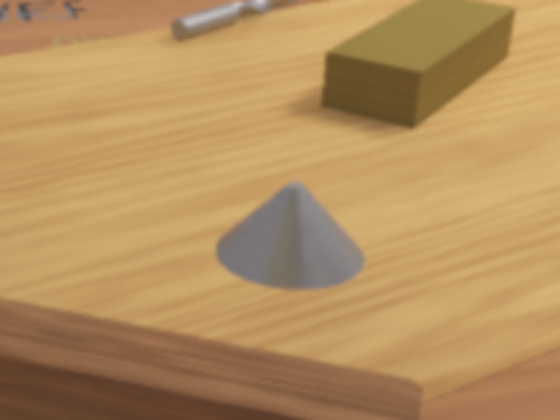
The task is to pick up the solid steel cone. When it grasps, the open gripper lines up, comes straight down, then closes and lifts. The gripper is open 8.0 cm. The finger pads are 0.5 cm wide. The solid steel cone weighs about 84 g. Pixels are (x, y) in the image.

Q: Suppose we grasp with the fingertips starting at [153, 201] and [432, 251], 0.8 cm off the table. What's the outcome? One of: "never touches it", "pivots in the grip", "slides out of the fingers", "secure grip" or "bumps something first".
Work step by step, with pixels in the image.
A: Way in: clear.
The fingers overlap it by 1.3 cm from their tips.
They meet a corner or a slope.
That's too steep for friction to hold.
Answer: slides out of the fingers
